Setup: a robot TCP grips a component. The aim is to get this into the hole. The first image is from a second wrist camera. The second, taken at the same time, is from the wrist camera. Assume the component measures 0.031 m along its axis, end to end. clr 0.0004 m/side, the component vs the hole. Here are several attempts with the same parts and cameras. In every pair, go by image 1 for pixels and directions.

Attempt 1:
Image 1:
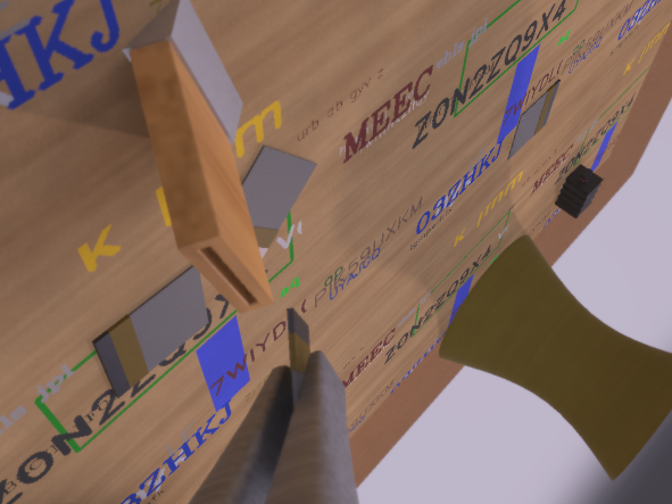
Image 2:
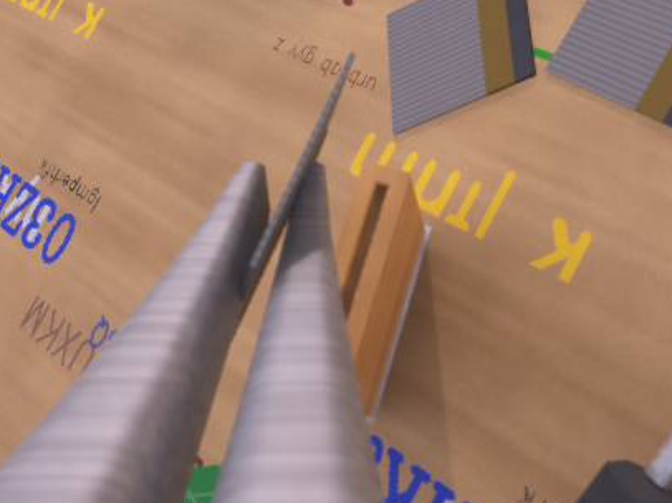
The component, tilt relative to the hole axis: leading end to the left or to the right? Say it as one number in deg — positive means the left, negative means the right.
-12
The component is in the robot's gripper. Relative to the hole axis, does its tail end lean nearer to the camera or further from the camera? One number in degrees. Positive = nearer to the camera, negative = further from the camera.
-14
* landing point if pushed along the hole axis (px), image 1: [283, 263]

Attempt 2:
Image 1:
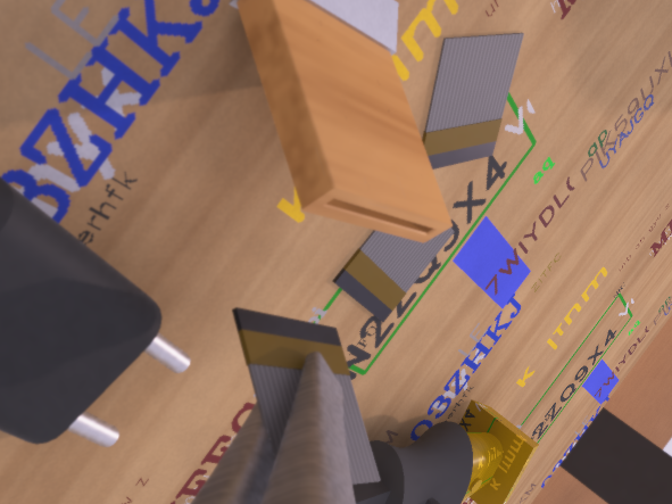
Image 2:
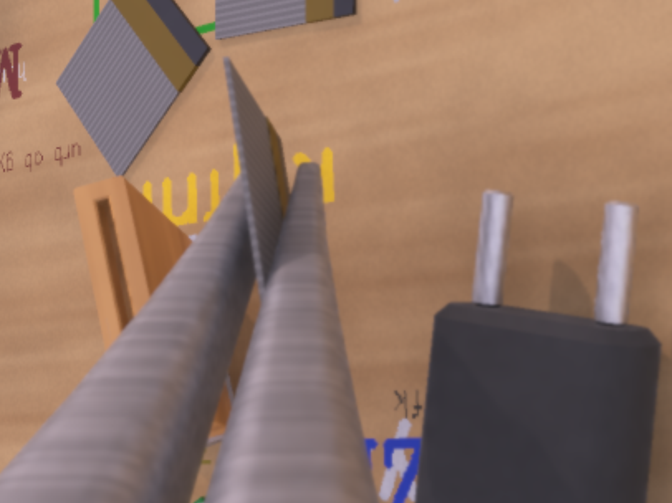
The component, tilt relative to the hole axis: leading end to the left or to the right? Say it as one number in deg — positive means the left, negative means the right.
-1
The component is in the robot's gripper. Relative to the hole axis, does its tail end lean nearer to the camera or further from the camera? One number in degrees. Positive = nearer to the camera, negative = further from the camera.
+2
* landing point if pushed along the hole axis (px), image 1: [277, 282]
